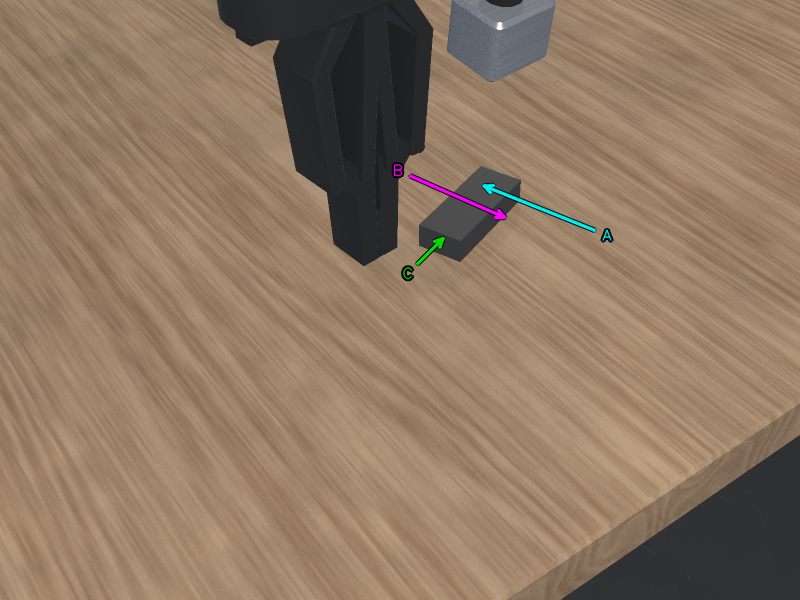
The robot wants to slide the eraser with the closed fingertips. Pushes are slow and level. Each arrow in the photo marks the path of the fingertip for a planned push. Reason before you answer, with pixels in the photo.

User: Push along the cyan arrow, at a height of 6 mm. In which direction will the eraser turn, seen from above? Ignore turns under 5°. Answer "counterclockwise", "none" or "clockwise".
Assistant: Center of mass: [470, 212]
Path: [594, 230] to [484, 186]
Looking along the push, its line passes 23 mm right of the center of mass.
Pushing on the right turns it counterclockwise.
Answer: counterclockwise
